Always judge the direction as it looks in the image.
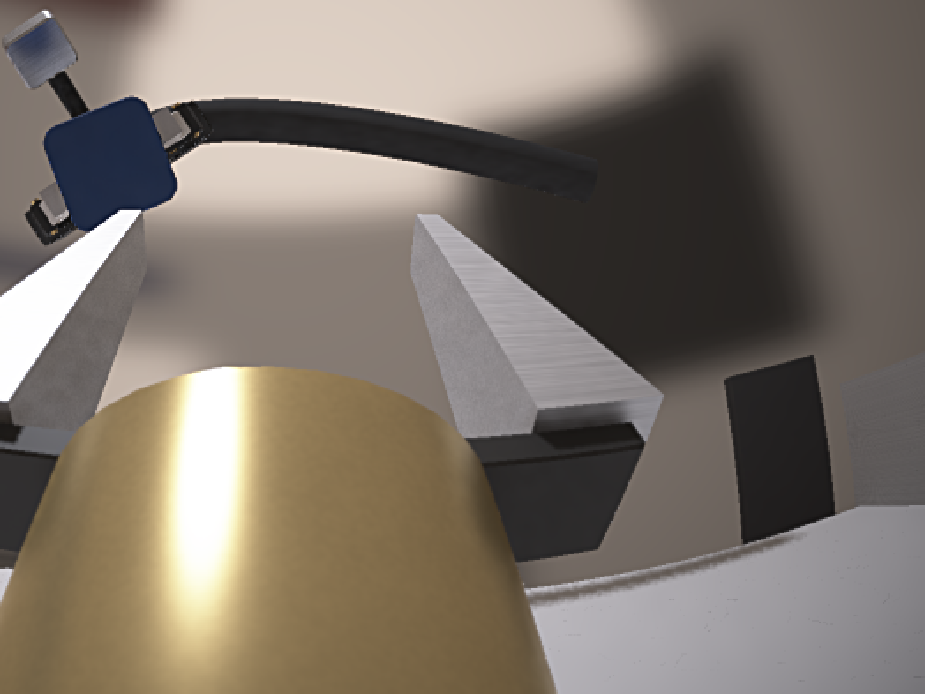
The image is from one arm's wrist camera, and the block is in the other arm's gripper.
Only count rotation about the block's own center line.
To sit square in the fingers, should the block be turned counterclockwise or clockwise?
Counterclockwise

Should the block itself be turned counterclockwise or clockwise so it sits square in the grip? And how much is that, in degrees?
12.2° counterclockwise
